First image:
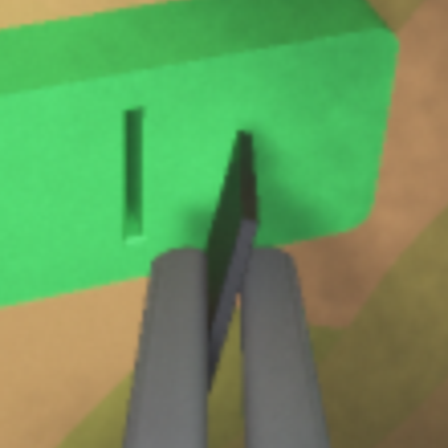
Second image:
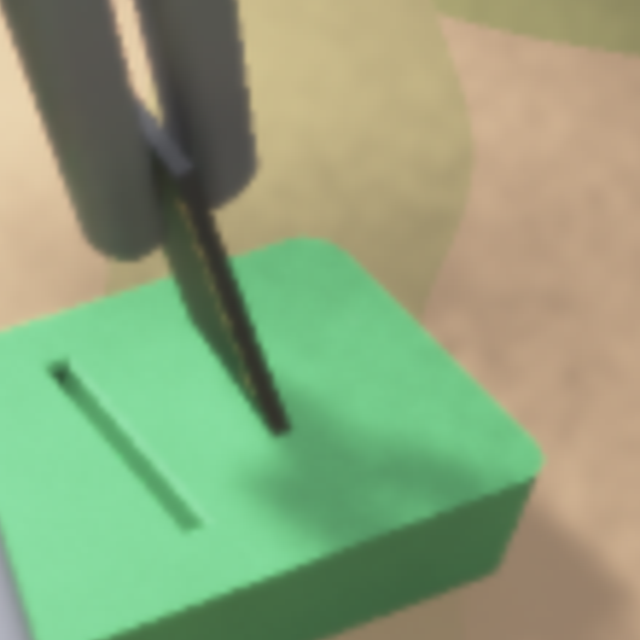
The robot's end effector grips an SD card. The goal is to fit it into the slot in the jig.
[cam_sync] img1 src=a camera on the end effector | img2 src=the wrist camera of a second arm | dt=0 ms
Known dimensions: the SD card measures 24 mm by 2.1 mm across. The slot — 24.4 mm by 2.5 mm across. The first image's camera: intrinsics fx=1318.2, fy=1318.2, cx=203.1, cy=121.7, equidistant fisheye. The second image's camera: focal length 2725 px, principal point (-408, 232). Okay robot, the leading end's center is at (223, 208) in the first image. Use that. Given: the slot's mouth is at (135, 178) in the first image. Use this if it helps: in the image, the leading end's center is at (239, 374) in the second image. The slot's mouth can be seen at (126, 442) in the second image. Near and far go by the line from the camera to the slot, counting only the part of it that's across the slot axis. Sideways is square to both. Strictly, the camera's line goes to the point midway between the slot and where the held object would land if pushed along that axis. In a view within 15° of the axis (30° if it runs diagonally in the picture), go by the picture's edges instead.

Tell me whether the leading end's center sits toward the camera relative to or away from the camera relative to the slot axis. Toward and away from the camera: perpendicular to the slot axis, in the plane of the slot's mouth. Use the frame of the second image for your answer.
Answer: away
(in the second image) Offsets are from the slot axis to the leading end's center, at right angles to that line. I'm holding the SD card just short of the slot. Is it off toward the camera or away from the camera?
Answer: It's off away from the camera.
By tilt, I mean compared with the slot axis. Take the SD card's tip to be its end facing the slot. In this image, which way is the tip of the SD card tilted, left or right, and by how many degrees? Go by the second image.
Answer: Right, 28.8 degrees
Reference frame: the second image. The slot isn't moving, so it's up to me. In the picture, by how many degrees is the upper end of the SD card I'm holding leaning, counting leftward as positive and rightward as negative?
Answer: 28.8°
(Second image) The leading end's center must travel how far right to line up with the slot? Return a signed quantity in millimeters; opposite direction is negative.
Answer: -8.8
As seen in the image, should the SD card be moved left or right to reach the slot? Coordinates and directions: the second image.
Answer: Left
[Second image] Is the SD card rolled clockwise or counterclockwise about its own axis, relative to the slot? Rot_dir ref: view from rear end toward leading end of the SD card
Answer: clockwise
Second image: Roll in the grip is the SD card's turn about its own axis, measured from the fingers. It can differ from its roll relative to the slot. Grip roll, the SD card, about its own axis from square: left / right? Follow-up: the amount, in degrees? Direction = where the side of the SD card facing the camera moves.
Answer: left, 15.2 deg
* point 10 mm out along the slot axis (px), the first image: (157, 224)
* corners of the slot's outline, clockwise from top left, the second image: (49, 368), (69, 361), (207, 521), (186, 528)
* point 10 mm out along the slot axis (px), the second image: (145, 372)
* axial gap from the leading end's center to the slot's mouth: 7.6 mm
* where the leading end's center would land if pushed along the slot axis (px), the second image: (223, 426)
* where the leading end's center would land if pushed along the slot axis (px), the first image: (205, 174)
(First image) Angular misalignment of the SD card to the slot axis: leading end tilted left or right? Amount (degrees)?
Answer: right, 10.7 deg
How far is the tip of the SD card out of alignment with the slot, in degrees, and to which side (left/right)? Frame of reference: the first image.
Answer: 10.7 degrees, right
